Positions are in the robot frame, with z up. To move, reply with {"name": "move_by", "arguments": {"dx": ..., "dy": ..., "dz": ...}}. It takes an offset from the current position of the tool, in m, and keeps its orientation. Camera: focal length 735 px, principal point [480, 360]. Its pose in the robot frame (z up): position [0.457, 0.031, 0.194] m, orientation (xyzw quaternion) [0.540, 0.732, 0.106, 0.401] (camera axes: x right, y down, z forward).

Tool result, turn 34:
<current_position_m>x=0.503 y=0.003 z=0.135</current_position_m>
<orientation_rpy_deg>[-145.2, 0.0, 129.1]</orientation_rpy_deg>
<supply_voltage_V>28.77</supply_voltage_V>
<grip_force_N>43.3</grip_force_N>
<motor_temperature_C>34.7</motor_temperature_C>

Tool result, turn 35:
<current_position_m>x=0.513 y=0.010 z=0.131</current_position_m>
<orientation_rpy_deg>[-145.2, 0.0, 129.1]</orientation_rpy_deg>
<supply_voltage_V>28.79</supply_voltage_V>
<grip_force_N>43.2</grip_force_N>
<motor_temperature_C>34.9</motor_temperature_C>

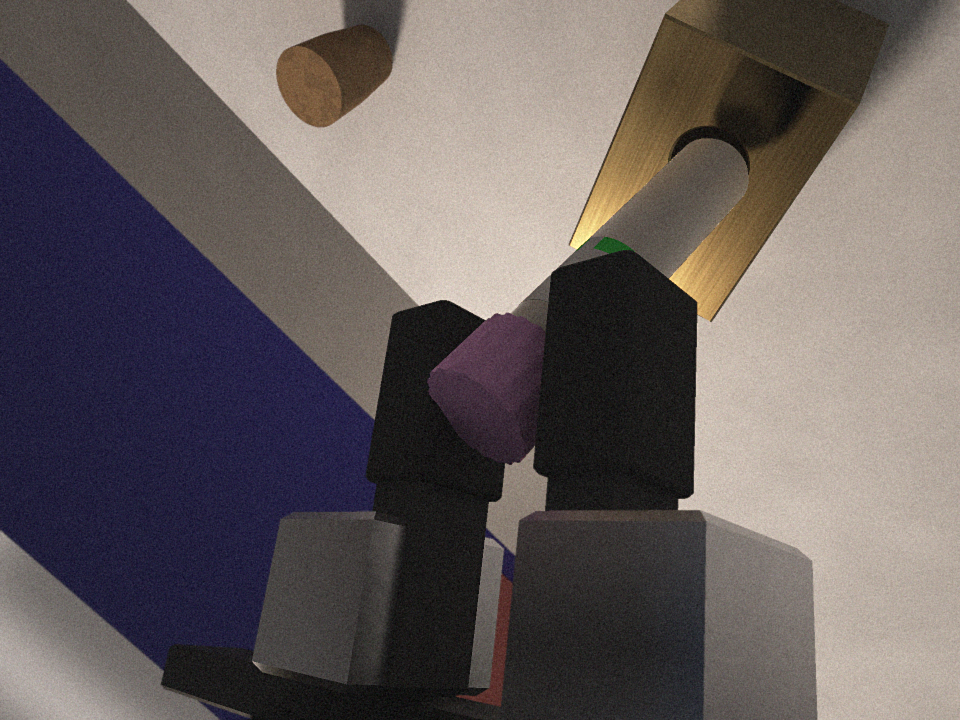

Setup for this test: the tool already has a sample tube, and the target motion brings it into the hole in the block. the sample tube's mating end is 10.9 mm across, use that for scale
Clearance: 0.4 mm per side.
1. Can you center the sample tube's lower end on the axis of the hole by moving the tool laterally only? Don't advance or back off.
{"name": "move_by", "arguments": {"dx": 0.002, "dy": -0.002, "dz": 0.000}}

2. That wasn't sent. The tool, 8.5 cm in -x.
{"name": "move_by", "arguments": {"dx": -0.085, "dy": 0.000, "dz": 0.000}}

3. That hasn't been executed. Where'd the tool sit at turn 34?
x=0.503 y=0.003 z=0.135
